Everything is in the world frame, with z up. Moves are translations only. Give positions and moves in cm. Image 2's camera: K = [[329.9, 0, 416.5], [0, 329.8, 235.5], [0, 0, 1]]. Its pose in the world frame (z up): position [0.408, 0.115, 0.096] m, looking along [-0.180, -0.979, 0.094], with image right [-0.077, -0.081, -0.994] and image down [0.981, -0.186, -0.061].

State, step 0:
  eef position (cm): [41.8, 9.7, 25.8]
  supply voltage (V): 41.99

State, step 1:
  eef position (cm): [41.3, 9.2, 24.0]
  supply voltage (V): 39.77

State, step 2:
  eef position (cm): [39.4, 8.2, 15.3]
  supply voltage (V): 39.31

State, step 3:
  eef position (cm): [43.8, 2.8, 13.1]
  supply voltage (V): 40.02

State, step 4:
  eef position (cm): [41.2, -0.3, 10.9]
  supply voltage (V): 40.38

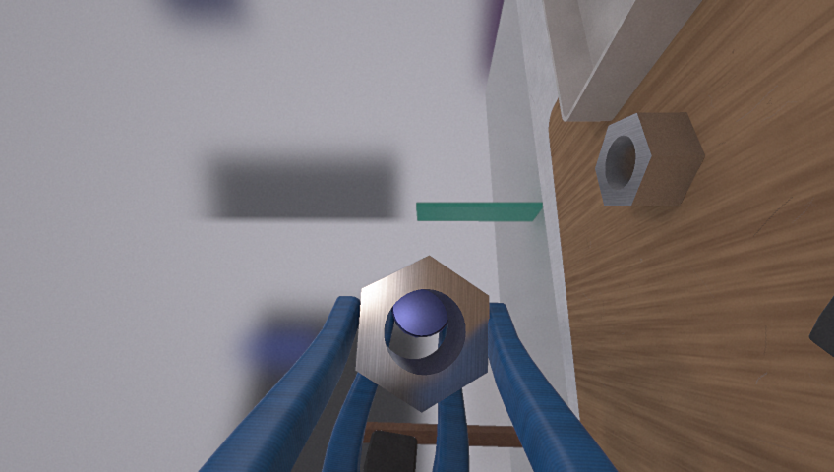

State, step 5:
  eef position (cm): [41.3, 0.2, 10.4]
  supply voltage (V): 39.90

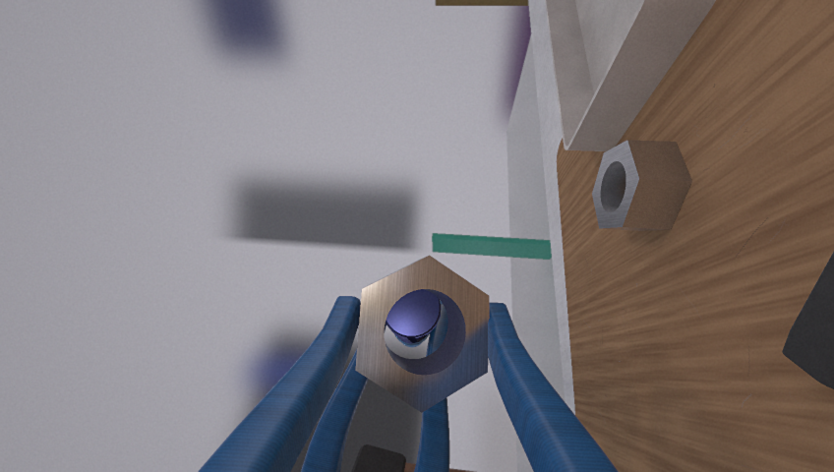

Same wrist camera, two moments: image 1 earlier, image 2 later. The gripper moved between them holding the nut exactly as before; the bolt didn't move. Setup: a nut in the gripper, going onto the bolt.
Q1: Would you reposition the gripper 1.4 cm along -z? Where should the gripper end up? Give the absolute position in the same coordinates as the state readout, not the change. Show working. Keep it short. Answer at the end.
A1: Now at [41.3, 0.2, 10.4]
Move by [0.0, 0.0, -1.4]
x: 41.3 + 0.0 = 41.3
y: 0.2 + 0.0 = 0.2
z: 10.4 - 1.4 = 9.0
Answer: [41.3, 0.2, 9.0]
